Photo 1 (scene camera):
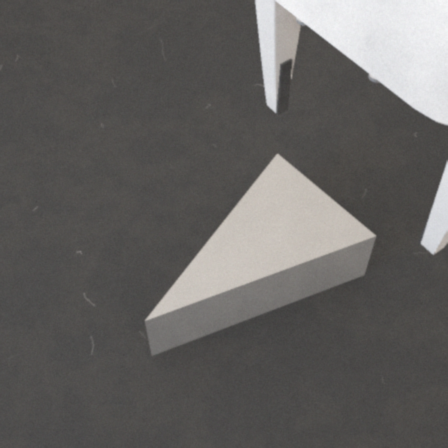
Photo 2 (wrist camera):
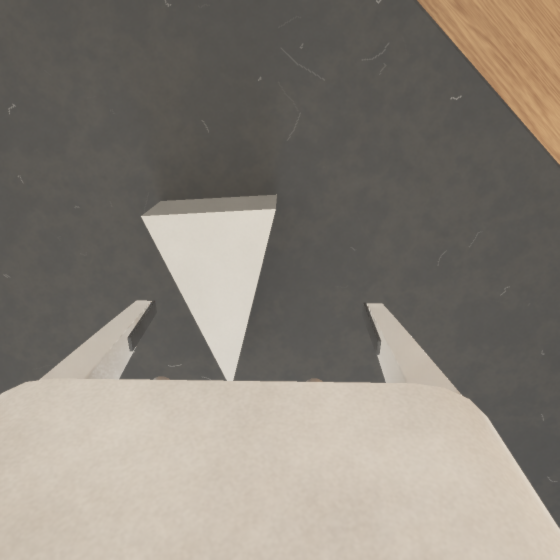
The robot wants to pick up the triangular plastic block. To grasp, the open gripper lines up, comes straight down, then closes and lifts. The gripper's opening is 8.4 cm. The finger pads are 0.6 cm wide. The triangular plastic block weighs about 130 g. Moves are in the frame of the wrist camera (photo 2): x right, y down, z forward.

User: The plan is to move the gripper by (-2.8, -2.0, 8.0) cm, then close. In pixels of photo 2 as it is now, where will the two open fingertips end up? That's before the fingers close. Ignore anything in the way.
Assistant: (150, 264) and (288, 266)

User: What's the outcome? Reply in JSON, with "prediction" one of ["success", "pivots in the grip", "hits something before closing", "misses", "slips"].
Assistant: {"prediction": "success"}

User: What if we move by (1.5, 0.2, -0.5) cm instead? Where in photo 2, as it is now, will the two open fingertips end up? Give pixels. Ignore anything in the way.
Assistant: (190, 311) and (403, 314)

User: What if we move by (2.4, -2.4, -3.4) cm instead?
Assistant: (198, 239) and (459, 242)

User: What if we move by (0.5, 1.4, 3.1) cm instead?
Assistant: (186, 330) and (359, 332)

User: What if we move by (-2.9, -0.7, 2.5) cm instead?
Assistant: (110, 288) and (288, 290)

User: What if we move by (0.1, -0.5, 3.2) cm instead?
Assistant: (178, 291) and (350, 293)

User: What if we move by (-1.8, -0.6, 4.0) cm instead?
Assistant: (145, 288) and (310, 290)

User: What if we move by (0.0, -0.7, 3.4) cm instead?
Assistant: (177, 288) and (348, 290)
